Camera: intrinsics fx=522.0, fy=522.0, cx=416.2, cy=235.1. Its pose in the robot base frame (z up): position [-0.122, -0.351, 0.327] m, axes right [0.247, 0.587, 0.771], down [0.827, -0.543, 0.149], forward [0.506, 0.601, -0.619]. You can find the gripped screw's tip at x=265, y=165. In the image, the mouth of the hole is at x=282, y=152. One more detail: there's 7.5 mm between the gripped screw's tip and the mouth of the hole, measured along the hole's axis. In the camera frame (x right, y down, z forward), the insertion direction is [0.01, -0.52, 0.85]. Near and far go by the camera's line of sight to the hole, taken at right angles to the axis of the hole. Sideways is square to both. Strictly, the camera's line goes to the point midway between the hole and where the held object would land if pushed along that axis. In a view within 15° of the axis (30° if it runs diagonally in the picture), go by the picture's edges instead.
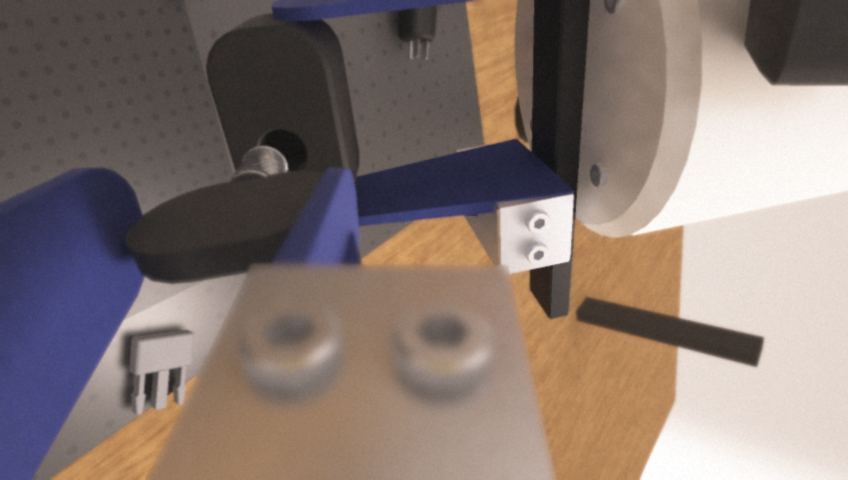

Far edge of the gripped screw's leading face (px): x=255, y=182
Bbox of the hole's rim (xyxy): [259, 130, 306, 174]
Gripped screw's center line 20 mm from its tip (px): x=242, y=218
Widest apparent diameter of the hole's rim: 49 px
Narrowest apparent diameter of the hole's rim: 42 px
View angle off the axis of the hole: 27°
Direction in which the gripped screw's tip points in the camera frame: [-0.08, -0.49, 0.87]
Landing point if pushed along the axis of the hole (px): x=275, y=149
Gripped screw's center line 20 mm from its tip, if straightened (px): x=230, y=222
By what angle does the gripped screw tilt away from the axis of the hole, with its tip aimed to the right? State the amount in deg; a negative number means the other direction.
-3
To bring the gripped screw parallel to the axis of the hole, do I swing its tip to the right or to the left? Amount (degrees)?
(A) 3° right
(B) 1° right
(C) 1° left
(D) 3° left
A
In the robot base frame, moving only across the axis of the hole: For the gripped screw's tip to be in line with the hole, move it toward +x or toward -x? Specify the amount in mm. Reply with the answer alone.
0.9 mm +x
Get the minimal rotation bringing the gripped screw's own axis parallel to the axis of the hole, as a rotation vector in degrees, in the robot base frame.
[6, 0, 0]
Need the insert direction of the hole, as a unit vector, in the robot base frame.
[0.00, 0.80, -0.60]
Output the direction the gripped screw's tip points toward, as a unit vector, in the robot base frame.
[0.01, 0.74, -0.67]
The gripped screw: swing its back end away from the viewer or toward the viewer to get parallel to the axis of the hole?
Away
